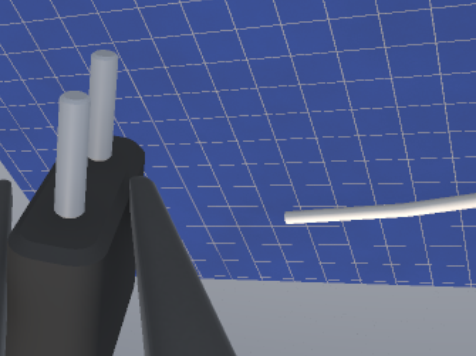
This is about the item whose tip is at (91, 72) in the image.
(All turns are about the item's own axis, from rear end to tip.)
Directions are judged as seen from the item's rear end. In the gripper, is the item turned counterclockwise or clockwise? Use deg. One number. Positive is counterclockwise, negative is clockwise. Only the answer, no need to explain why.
15
